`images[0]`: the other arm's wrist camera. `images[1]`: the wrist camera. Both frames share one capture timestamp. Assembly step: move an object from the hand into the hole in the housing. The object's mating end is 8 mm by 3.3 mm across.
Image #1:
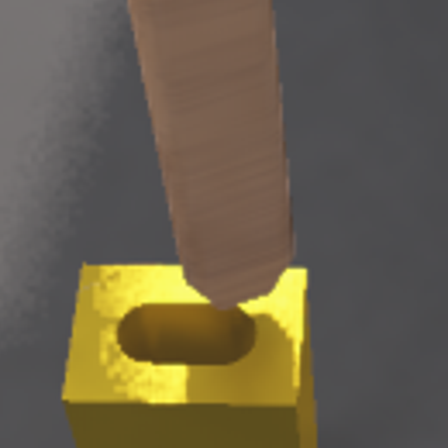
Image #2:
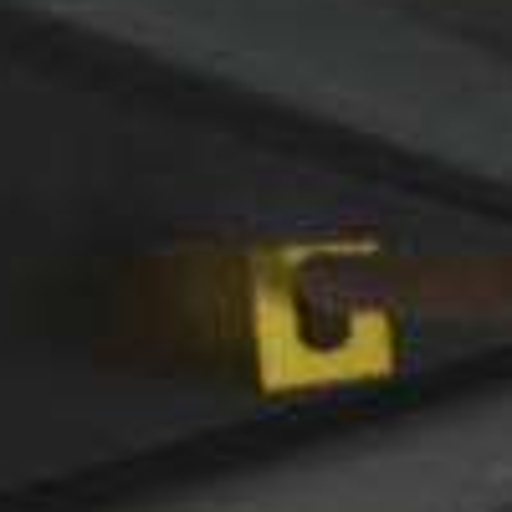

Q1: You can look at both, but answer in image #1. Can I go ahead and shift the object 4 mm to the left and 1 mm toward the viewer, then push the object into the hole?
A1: Not yet. Tilt the object's tail end 3° away from the viewer, pivoting on its leading end. Turn it 23° clockwise, as seen from its tail end. Then make that move, and guide it straight in.
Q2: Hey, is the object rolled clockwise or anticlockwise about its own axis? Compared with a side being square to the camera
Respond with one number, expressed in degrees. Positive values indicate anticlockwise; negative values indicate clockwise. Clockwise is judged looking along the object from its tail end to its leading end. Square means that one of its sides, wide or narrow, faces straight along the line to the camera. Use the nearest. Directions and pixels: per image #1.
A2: 12
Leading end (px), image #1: [243, 291]
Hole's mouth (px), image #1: [186, 333]
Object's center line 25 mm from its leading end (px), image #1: [210, 67]
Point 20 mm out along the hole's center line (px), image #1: [155, 156]
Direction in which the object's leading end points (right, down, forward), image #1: [-0.02, 0.50, 0.86]
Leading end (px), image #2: [306, 283]
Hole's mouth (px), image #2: [322, 313]
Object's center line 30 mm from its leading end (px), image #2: [471, 285]
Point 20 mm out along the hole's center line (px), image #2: [417, 317]
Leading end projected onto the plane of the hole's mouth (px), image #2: [296, 283]
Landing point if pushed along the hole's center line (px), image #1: [245, 310]
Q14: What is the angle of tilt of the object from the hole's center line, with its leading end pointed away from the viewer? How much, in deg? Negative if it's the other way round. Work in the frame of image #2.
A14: -3
